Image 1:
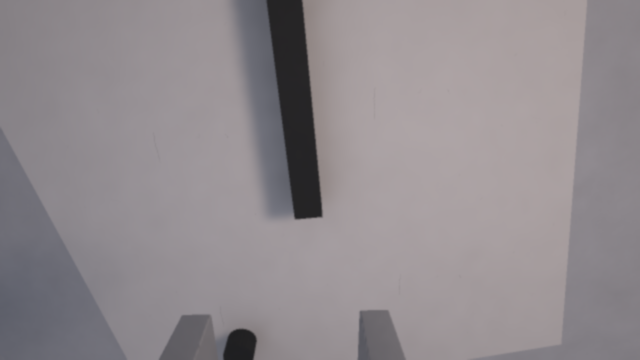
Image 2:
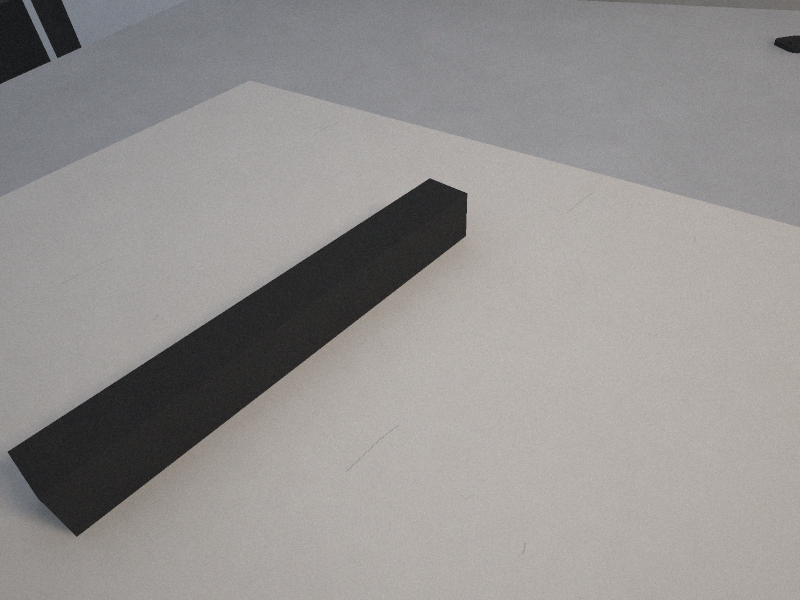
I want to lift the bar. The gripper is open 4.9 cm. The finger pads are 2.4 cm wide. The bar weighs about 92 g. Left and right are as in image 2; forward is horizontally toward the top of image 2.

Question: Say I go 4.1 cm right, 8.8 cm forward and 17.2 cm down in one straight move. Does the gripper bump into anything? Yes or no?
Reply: Yes
